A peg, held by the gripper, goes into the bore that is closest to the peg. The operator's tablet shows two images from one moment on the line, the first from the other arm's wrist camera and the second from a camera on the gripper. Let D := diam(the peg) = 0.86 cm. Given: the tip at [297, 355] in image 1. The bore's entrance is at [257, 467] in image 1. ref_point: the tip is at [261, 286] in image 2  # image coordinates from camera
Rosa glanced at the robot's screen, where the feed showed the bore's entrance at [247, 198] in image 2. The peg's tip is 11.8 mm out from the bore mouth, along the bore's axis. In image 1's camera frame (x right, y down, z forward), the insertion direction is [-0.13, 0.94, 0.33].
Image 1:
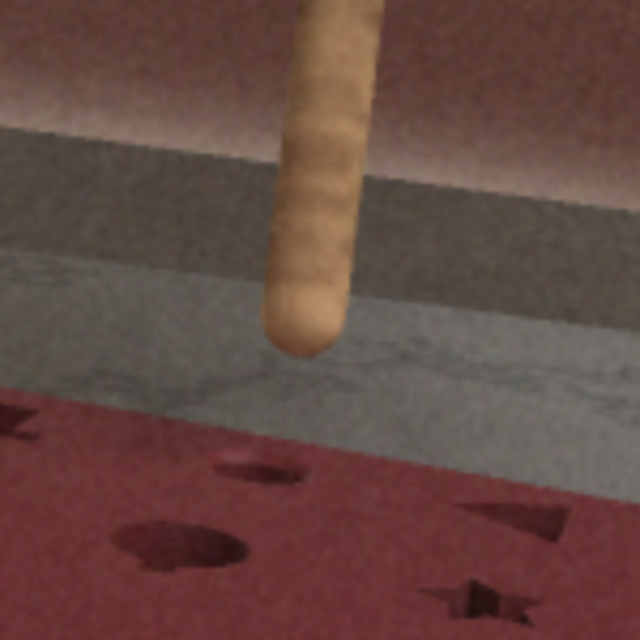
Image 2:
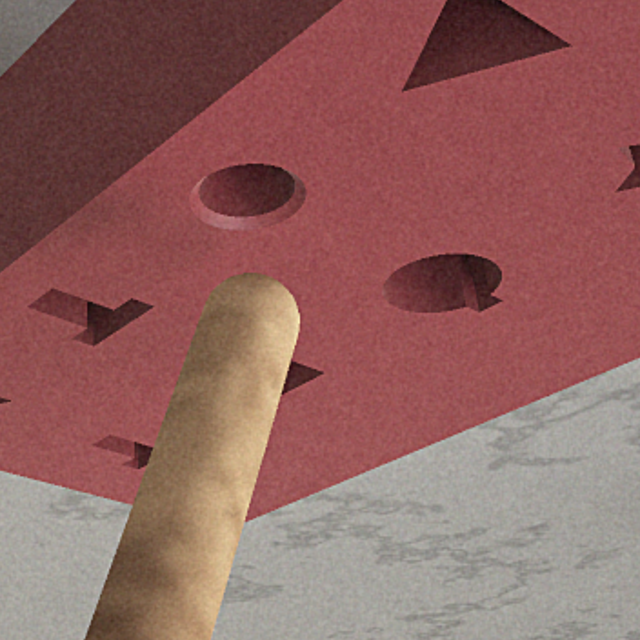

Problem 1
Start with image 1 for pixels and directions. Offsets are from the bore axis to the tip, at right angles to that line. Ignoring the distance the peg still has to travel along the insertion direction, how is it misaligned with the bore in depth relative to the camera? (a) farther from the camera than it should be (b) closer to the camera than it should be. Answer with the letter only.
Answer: a
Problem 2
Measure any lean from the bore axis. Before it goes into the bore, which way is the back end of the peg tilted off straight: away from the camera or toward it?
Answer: The back end is tilted 21° away from the camera.
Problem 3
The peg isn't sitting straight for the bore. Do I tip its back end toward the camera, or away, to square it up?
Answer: Toward
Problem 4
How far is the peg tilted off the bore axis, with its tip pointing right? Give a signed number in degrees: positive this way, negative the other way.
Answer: 0
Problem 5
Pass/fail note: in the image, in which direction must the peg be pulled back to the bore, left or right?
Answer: Left
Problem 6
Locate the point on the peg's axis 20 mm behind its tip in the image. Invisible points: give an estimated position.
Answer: [322, 160]
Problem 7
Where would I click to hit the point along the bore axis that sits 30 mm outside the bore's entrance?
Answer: [292, 173]
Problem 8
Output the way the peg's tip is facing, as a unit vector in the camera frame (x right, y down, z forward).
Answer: [-0.12, 0.99, -0.03]
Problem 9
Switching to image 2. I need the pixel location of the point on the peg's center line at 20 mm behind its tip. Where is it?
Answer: [203, 468]
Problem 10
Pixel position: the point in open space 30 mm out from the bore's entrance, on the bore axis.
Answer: [274, 490]
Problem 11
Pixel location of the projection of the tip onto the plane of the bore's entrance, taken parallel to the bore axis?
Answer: [251, 180]
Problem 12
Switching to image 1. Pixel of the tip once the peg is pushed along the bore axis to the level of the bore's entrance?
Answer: [283, 467]
